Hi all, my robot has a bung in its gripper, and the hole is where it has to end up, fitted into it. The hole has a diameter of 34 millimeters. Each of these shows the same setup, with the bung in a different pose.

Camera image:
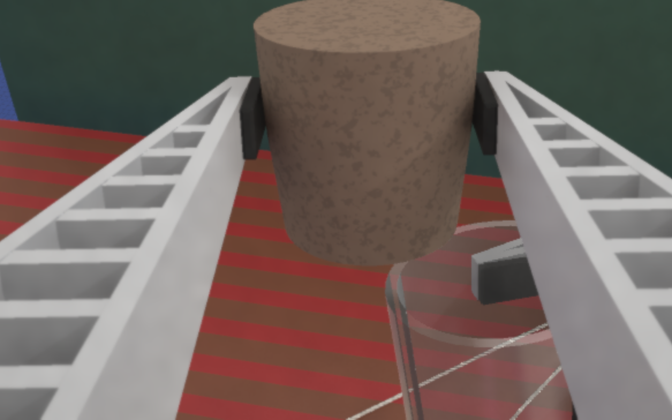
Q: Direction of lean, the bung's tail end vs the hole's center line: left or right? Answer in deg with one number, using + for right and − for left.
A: 8

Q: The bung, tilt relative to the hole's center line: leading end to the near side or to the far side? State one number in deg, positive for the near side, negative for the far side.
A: 0

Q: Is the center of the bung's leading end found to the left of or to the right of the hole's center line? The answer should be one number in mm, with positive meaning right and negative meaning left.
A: -19.6

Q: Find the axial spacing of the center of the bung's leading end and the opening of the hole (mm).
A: 12.0

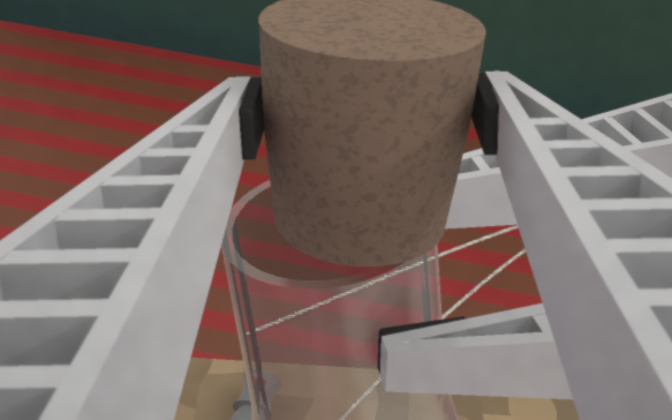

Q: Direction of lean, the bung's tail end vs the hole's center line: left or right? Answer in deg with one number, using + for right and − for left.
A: 9

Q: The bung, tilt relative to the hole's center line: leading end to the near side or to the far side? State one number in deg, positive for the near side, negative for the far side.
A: 3

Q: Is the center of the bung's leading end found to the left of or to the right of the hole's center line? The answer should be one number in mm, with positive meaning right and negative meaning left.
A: 5.5

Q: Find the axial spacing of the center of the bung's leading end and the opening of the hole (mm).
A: 2.8

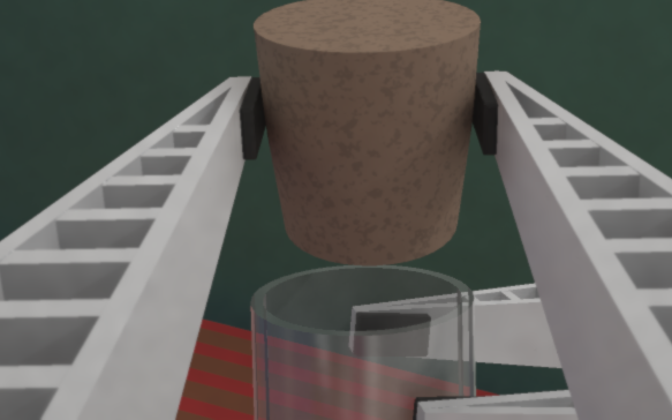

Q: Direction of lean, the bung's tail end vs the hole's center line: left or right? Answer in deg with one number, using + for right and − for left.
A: 0

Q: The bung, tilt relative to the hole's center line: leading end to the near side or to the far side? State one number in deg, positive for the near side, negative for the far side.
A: -16

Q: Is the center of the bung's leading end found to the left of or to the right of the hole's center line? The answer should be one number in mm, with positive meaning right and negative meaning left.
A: 1.8

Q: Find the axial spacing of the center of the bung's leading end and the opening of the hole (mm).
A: 13.4
